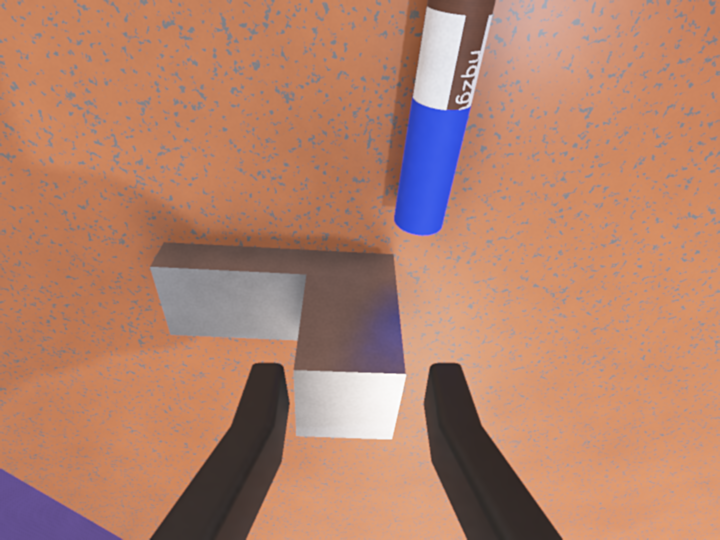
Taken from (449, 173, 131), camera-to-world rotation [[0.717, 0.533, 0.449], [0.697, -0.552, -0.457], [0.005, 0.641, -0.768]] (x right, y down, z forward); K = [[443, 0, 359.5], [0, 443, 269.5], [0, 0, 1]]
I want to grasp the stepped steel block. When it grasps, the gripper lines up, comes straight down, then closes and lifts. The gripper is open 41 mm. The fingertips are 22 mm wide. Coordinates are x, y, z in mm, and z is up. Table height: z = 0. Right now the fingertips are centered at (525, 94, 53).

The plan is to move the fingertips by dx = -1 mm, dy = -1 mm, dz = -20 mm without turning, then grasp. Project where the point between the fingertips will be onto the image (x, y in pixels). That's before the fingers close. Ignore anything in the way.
(352, 334)

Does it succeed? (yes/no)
yes
